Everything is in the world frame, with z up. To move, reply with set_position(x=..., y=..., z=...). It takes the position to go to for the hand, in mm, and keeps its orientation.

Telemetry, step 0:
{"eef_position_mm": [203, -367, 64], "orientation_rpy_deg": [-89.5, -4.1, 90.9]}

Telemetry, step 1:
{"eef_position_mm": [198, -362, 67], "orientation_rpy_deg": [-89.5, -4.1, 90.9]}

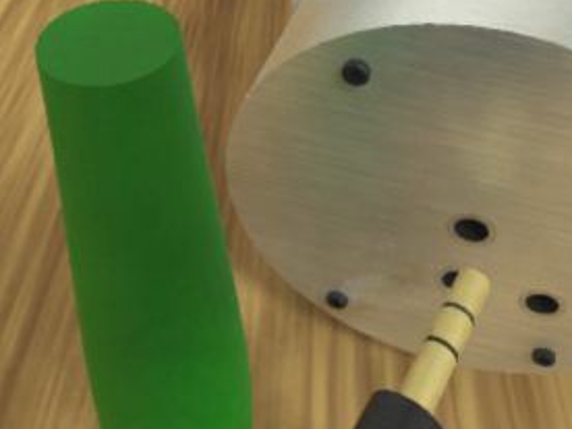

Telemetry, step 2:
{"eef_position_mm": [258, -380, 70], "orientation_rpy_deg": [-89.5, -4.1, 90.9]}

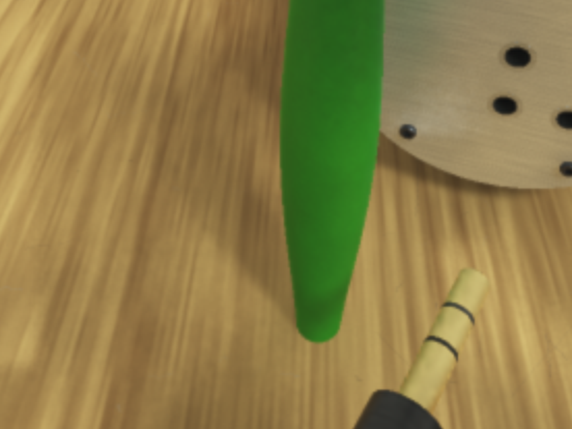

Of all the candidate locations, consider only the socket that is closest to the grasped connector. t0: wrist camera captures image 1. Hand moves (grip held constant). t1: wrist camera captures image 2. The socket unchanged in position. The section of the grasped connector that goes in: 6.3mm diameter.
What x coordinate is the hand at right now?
258 mm
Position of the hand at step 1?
[198, -362, 67]
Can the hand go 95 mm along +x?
set_position(x=353, y=-380, z=70)
